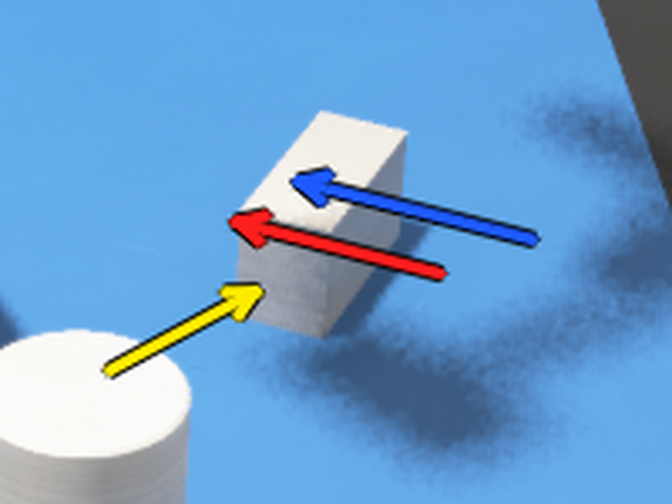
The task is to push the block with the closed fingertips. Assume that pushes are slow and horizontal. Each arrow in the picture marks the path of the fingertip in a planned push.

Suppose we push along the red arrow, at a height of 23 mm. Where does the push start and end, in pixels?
From (440, 273) to (236, 222)

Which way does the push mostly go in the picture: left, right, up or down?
left

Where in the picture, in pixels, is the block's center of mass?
(321, 223)

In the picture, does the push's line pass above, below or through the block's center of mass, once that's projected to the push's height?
Below it

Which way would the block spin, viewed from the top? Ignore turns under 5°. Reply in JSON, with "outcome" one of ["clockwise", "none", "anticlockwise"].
{"outcome": "clockwise"}
